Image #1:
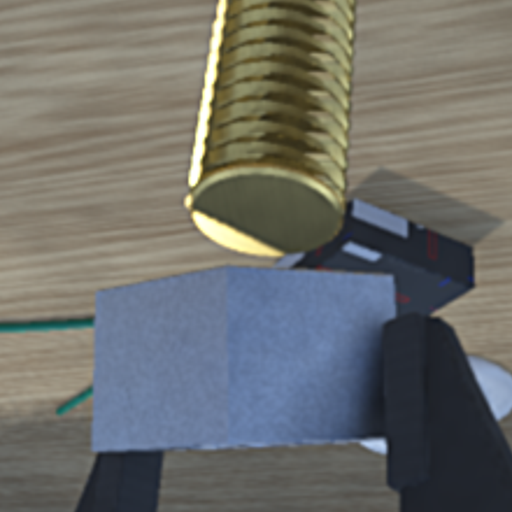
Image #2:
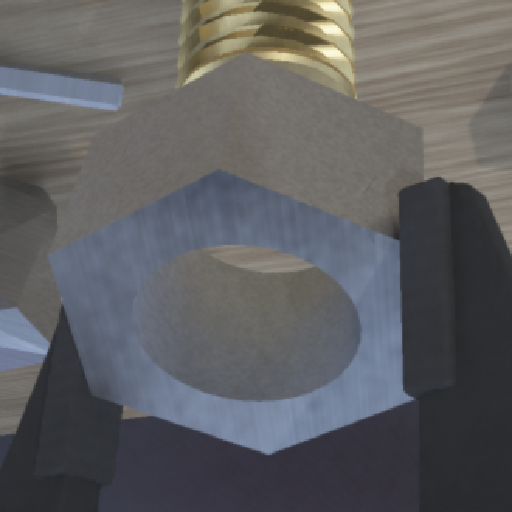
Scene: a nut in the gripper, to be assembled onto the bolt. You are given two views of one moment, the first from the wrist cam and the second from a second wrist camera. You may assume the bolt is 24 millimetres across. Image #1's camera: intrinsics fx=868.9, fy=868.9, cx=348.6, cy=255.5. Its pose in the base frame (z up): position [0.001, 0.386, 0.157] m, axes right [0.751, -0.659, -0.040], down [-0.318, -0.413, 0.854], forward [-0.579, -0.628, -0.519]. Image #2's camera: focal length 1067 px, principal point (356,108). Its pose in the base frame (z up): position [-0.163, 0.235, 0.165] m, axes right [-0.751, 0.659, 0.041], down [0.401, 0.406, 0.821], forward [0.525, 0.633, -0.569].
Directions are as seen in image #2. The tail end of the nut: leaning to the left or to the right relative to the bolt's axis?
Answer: left

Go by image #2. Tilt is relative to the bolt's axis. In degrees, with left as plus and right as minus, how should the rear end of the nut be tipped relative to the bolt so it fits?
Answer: -6°

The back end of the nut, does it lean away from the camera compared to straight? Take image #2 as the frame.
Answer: No

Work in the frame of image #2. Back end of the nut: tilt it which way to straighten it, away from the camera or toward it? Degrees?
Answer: Away from the camera, 18°
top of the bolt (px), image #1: (266,217)
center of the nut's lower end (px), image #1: (257,296)
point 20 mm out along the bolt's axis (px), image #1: (253,339)
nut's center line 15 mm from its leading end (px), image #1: (259,404)
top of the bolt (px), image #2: (267,110)
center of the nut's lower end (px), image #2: (267,201)
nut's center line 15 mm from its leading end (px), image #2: (252,291)
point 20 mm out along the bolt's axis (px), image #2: (266,248)
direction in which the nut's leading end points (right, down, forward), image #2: [0.04, -0.60, 0.80]
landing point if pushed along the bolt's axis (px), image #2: (268,110)
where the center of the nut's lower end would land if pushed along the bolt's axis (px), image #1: (265,217)

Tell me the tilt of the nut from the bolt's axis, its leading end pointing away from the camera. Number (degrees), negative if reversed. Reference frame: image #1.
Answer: -18

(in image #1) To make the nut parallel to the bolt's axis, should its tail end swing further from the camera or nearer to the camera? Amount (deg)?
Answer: nearer, 18°
